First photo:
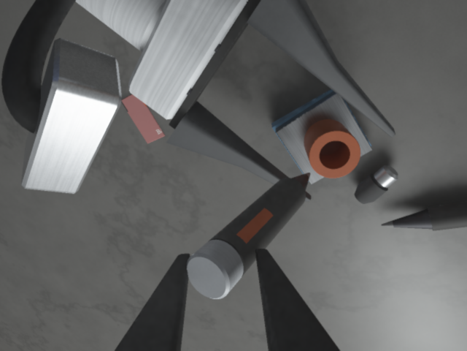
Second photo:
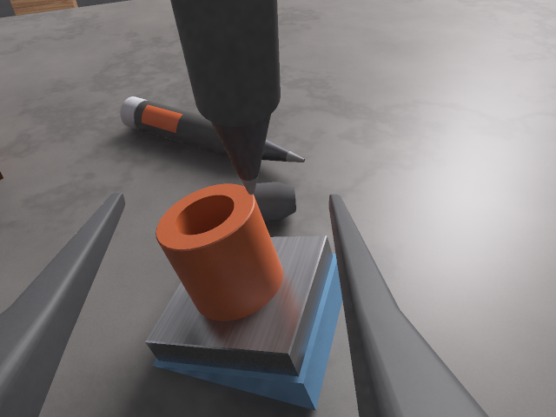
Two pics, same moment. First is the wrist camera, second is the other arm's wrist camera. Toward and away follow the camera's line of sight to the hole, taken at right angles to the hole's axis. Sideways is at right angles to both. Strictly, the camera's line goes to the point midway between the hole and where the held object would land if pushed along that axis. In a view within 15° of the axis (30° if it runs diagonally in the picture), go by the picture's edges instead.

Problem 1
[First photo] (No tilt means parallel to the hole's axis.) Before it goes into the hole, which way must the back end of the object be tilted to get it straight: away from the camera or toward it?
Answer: The back end must be tilted 13° away from the camera.
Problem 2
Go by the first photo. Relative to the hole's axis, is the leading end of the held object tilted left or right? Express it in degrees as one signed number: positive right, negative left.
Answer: 21
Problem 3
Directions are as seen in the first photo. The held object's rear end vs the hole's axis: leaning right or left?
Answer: Left
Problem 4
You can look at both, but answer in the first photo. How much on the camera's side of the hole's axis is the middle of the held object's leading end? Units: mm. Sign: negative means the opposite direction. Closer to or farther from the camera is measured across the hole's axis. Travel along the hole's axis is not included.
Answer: -1.7
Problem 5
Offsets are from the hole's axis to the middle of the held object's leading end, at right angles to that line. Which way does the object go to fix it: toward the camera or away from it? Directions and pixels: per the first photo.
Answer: Toward the camera, 1.7 mm.
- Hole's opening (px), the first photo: x=334, y=155
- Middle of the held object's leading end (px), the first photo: x=309, y=173
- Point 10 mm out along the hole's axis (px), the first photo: x=337, y=160
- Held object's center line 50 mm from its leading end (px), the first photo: x=280, y=202
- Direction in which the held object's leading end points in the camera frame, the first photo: [0.50, -0.31, 0.81]
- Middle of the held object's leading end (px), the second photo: x=251, y=192
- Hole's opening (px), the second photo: x=204, y=213
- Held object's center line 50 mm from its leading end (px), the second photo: x=230, y=41
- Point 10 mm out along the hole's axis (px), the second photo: x=192, y=188
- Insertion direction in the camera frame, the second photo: [0.28, 0.78, 0.56]
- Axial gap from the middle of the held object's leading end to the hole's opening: 7.9 mm
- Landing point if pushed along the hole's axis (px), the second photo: x=259, y=213
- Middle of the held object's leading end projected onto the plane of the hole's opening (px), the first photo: x=307, y=169
